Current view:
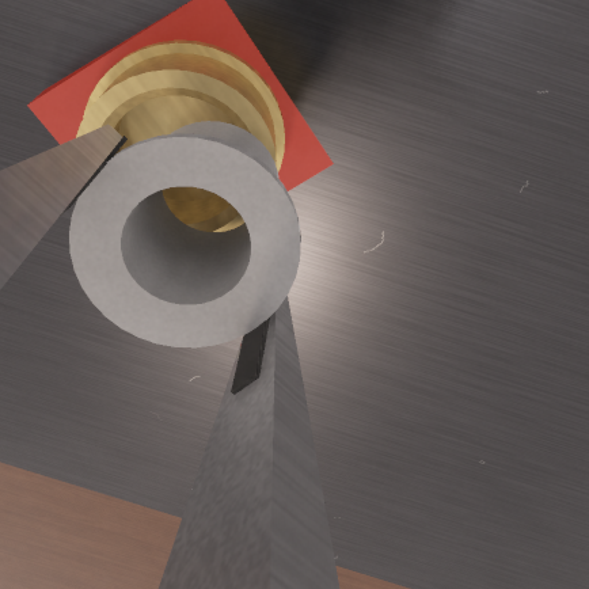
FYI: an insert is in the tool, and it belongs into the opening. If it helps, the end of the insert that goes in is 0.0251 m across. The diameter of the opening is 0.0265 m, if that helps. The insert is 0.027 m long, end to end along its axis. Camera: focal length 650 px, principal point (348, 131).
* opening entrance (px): (177, 166)
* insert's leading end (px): (212, 185)
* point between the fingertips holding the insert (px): (193, 220)
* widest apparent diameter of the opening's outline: 145 px
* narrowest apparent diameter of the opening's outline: 130 px
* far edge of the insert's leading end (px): (196, 244)
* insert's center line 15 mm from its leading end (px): (200, 215)
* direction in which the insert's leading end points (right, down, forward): [-0.06, -0.25, 0.97]
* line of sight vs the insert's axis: 21°
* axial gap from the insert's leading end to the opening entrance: 1.4 mm
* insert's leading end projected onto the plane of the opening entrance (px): (213, 182)
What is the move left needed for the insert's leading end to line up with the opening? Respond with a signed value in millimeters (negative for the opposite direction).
7.3
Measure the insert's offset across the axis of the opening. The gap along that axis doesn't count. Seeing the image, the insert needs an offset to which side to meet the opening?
The left
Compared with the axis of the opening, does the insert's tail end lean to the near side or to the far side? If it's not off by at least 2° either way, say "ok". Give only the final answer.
near side
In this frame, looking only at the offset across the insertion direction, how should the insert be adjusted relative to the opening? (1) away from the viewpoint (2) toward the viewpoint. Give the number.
2
